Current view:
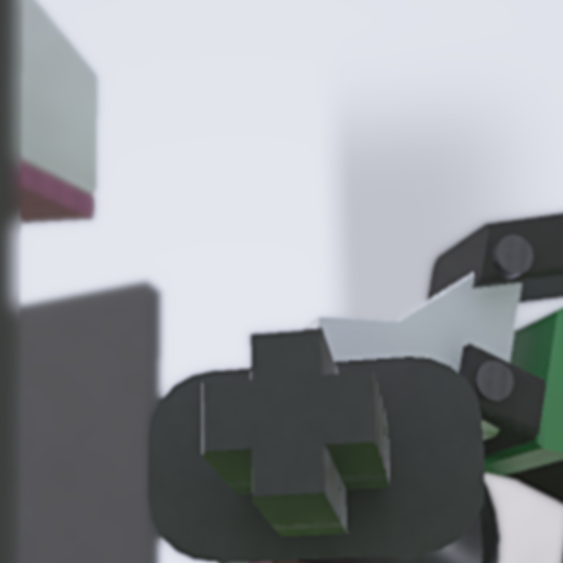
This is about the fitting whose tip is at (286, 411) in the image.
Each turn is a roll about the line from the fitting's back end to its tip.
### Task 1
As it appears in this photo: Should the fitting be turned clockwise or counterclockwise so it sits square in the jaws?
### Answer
clockwise
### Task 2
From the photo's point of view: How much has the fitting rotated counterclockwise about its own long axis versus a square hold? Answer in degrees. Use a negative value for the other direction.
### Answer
12
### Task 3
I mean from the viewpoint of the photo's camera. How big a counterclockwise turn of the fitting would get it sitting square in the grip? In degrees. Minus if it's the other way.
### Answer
-12
